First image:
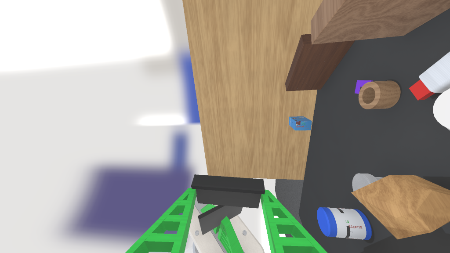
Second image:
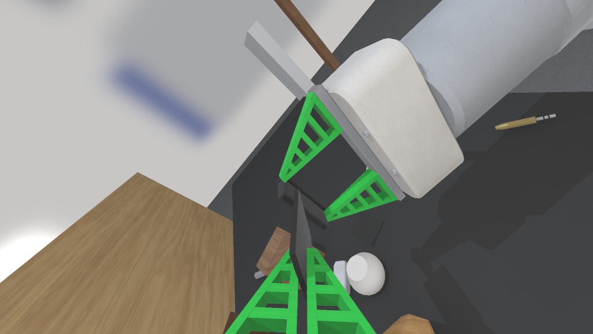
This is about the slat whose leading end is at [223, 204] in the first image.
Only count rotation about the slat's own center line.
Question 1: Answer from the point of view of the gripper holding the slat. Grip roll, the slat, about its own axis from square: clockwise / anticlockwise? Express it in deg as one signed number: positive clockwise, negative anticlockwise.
-12.1
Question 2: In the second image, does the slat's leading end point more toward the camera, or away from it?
away
